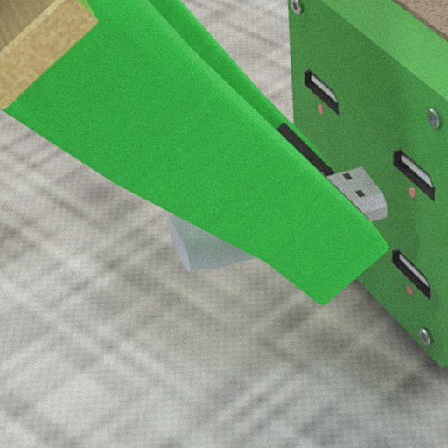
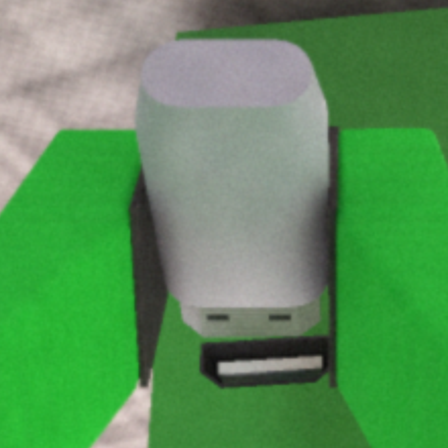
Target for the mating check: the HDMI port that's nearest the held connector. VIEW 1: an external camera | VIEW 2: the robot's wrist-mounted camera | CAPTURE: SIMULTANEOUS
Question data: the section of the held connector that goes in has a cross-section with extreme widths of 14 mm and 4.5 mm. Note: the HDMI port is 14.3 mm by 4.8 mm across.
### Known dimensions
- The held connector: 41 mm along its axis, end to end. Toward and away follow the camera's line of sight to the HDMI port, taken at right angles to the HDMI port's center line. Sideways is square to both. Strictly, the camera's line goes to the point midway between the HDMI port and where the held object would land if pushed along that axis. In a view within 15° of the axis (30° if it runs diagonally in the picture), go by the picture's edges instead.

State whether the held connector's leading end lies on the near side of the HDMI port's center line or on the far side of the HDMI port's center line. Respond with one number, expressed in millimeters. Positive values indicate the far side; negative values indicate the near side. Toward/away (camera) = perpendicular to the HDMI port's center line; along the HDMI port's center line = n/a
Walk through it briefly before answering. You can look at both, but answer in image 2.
Image 2: leading end at (251, 318), HDMI port at (268, 361)
Image 1: leading end at (373, 188), HDMI port at (413, 172)
Let g be the gap along the axis, d the offset away from image 2's camera, and s the offset to the right in image 2
s ≈ 0.1 mm
In image 2 it looks 4.8 mm out along the axis: 0.48 g + 0.88 d = 4.8
In image 1 it looks 8.8 mm out along the axis: 0.89 g + 0.18 d + 0.43 s = 8.8
Solving: g = 9.8 mm, d = 0.1 mm
Answer: +0.1

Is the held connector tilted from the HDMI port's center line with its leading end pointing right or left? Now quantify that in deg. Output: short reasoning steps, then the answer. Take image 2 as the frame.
Leading end at (251, 318)
30 mm back along its center line: (234, 152)
If it were straight, that would be at (187, 154)
The difference has a component of 44.7 px right
At about 11.56 px/mm, that's 44.7 / 11.56 = 3.9 mm
Its rear end leans asin(3.9 / 30) = 7° that way, so its leading end points left
Answer: left, 7°
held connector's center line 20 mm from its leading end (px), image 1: (281, 214)
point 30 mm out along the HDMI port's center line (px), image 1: (287, 222)
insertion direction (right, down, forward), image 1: [0.86, -0.34, 0.39]
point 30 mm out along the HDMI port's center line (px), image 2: (210, 215)
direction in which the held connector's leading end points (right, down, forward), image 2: [0.00, 0.53, 0.85]
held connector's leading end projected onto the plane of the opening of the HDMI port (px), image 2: (269, 361)
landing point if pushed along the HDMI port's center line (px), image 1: (413, 172)

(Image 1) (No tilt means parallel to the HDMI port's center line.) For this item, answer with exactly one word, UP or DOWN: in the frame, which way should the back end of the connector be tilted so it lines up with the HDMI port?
DOWN

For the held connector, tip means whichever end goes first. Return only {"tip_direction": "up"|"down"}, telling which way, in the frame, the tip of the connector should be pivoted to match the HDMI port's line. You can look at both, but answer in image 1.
{"tip_direction": "up"}
